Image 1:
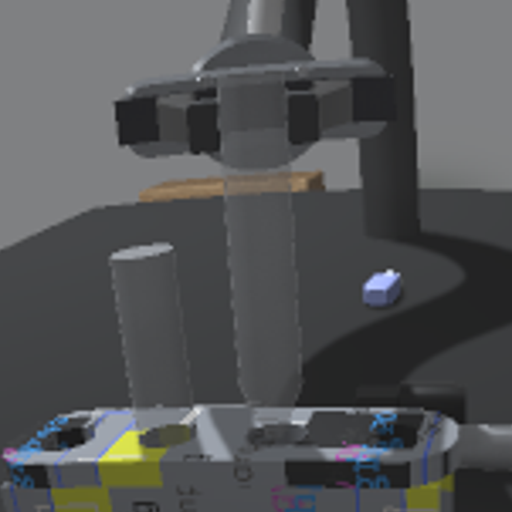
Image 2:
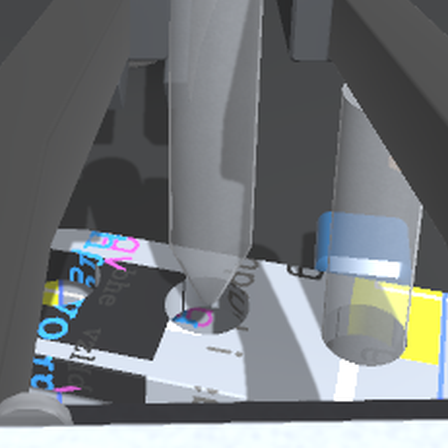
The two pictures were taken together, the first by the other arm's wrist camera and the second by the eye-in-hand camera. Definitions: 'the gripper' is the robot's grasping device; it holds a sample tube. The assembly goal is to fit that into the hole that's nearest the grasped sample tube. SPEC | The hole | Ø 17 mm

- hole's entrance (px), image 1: [277, 434]
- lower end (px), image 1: [275, 436]
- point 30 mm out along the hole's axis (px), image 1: [267, 329]
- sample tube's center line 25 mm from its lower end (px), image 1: [268, 347]
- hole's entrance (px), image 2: [207, 304]
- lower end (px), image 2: [209, 296]
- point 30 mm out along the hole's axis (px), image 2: [212, 177]
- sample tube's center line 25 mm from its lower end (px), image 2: [211, 198]
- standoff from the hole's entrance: 0.3 mm
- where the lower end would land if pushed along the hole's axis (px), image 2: [209, 297]
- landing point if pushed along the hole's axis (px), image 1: [275, 437]

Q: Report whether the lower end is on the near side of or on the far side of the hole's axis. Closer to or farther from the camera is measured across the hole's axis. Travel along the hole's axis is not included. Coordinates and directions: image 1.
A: near side

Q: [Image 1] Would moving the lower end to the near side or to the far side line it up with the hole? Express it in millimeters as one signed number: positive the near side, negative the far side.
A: -2.1

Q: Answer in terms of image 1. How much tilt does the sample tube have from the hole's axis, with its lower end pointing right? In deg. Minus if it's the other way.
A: -1

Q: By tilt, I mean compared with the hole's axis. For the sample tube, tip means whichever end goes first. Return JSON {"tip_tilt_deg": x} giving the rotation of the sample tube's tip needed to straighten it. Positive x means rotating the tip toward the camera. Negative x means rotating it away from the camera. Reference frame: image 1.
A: {"tip_tilt_deg": -4}

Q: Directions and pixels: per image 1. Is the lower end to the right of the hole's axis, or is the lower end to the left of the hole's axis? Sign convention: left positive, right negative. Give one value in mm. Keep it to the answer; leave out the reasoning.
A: 0.5
